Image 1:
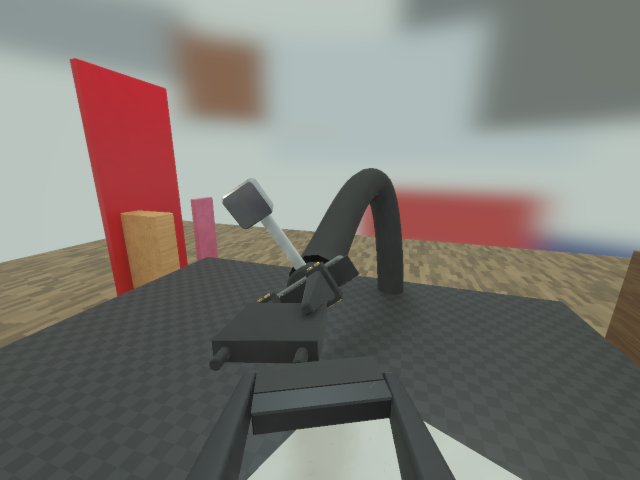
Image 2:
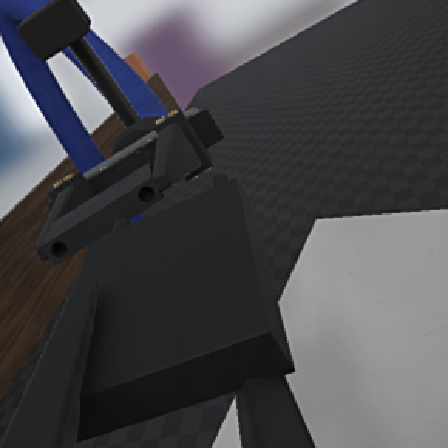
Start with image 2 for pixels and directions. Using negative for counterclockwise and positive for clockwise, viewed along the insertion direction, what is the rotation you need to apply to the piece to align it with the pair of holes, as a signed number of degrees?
-1.9°
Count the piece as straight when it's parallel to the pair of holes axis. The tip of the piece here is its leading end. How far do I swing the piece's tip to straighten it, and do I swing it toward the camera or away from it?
14.4°, away from the camera
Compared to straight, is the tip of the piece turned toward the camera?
Yes
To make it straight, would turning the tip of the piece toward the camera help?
No
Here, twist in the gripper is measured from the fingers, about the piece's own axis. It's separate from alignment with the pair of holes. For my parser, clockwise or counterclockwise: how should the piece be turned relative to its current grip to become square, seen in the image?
clockwise
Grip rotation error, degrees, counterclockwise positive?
+30.4°
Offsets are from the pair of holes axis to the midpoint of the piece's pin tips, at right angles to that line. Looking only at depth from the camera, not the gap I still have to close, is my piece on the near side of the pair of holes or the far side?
It's on the near side.
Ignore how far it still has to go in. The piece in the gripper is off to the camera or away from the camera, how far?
To the camera, 12.6 mm.
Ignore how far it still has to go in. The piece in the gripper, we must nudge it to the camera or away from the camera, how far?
Away from the camera, 12.6 mm.
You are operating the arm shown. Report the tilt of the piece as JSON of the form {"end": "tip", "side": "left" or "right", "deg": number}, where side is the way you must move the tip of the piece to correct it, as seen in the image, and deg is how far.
{"end": "tip", "side": "left", "deg": 6.2}
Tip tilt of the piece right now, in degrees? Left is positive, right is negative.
-6.2°
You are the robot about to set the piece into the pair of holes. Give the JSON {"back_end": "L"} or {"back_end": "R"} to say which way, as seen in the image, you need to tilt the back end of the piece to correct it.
{"back_end": "R"}
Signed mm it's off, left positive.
-26.9 mm
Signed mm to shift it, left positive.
26.9 mm
